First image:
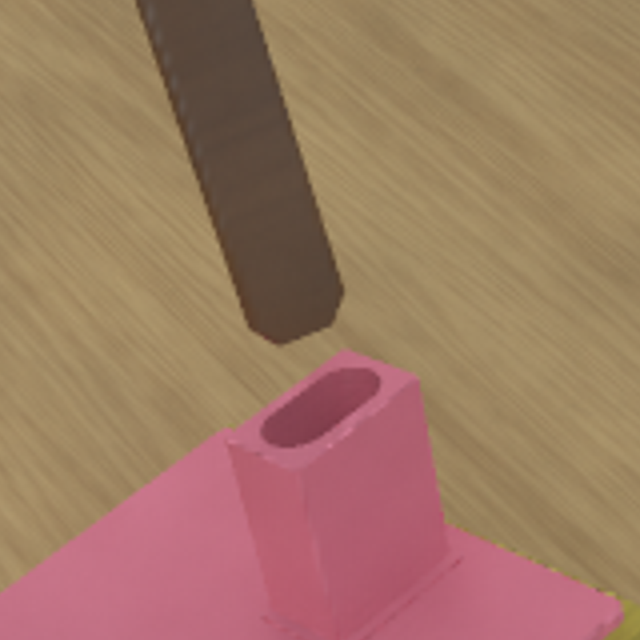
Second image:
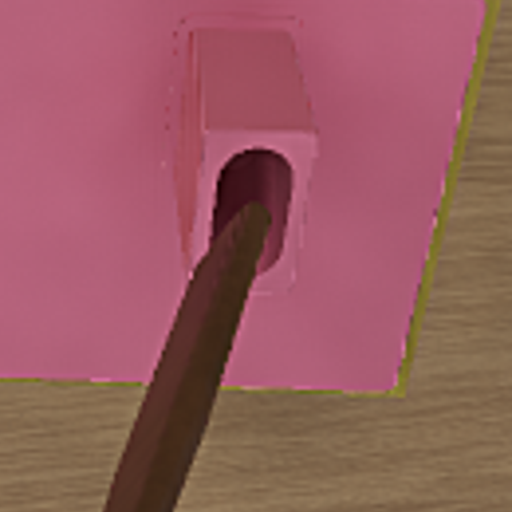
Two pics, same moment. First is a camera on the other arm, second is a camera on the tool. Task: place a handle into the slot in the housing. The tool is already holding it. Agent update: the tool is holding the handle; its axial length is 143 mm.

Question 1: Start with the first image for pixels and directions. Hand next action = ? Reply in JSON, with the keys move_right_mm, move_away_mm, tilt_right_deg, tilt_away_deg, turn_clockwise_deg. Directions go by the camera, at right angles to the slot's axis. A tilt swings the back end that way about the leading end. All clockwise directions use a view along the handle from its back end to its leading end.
{"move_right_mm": 0.0, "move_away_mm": -4.3, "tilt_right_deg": 5, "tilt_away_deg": -13, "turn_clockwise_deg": -28}
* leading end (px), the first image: [304, 333]
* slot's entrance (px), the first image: [321, 406]
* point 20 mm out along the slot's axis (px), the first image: [296, 297]
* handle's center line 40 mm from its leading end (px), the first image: [220, 81]
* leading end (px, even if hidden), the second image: [235, 235]
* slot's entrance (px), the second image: [250, 215]
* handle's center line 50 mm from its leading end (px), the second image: [172, 414]
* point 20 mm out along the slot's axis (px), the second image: [263, 286]
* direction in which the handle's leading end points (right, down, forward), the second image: [0.29, -0.56, 0.77]
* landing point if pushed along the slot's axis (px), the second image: [229, 198]
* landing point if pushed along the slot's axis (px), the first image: [317, 391]

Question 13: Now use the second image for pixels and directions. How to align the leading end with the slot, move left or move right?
right
